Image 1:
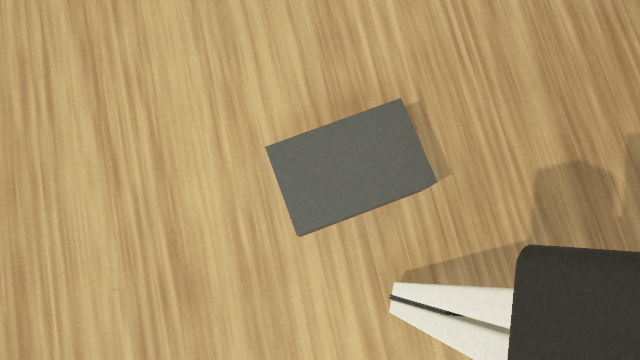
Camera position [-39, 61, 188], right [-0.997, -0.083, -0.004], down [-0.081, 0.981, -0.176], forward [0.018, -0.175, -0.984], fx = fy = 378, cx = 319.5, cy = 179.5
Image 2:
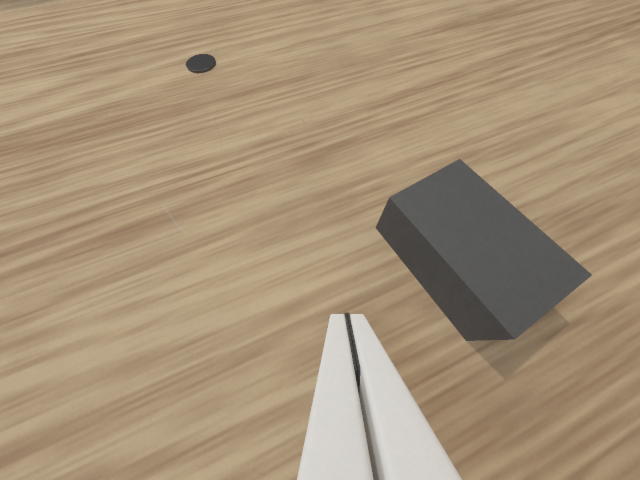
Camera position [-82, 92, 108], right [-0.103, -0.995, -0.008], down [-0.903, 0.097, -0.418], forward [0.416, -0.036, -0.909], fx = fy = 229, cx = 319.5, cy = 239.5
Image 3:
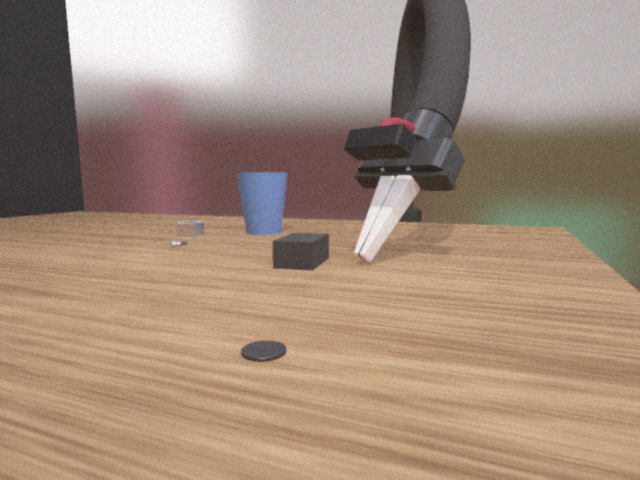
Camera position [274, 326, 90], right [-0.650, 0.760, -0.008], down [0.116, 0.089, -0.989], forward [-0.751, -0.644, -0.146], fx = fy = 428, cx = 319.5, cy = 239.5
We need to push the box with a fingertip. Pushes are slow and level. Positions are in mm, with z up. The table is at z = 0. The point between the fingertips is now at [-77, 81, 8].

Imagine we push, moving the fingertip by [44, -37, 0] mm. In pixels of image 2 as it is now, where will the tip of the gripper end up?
[407, 224]

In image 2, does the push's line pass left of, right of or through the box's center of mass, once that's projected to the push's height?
Left of it

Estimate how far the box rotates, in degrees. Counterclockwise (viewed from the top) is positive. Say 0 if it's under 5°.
-25
